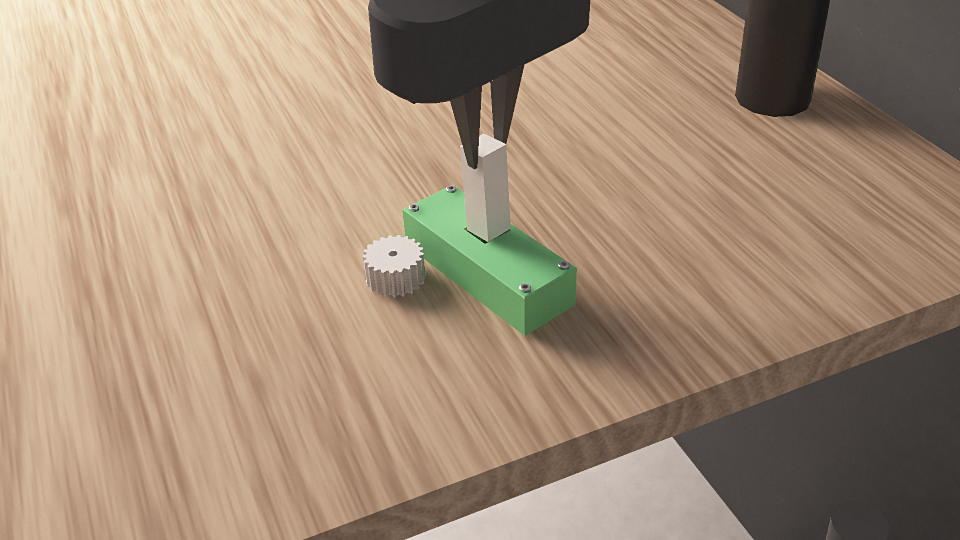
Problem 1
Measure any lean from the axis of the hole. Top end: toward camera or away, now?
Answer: away

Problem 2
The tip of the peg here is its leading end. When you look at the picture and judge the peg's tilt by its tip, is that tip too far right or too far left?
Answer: The tip is too far right.

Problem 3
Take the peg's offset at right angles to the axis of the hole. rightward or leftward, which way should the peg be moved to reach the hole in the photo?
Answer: leftward

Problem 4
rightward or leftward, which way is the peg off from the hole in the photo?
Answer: rightward
